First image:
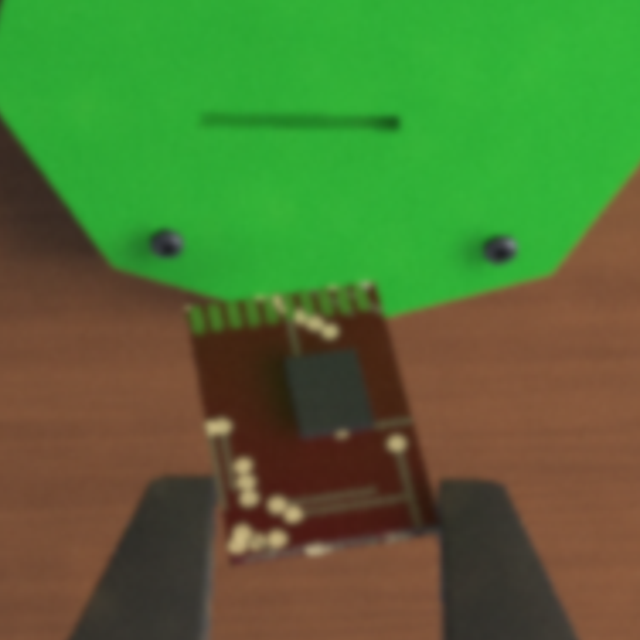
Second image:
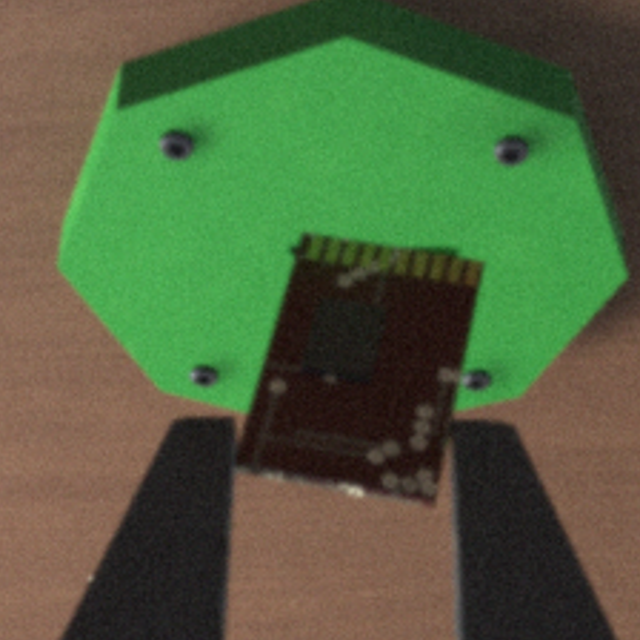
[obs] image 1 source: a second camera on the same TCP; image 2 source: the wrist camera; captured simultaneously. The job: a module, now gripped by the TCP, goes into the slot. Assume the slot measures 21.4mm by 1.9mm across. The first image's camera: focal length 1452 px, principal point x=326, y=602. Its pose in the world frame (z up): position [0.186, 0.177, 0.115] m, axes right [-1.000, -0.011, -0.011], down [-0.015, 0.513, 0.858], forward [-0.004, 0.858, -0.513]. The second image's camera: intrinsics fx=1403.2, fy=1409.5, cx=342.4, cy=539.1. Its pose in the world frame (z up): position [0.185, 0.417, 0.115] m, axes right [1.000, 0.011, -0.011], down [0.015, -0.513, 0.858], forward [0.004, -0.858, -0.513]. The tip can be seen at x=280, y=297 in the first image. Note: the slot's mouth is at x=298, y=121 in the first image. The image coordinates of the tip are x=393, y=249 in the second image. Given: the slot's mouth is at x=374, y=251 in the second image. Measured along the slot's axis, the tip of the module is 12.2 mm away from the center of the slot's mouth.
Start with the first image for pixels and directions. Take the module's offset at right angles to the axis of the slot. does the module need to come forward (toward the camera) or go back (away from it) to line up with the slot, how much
forward, 13.7 mm
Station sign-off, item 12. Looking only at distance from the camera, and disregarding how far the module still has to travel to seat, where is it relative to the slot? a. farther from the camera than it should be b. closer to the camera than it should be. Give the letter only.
a
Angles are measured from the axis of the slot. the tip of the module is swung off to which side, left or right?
left
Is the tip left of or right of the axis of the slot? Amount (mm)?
1.3 mm left
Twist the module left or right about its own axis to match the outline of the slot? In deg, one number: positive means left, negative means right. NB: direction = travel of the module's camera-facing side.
0
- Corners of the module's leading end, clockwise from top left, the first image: x=184, y=305, x=375, y=280, x=374, y=290, x=185, y=315
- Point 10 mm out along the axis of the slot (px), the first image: x=296, y=189
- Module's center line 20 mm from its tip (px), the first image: x=313, y=442
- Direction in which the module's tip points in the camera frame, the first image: [-0.18, -0.85, 0.50]
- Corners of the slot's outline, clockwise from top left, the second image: x=289, y=244, x=459, y=247, x=458, y=258, x=289, y=255
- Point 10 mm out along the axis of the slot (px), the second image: x=374, y=313
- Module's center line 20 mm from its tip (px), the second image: x=358, y=387
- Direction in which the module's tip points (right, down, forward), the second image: [0.21, -0.84, 0.51]
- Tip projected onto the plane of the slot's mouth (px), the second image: x=392, y=171
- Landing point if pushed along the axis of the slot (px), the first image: x=283, y=217
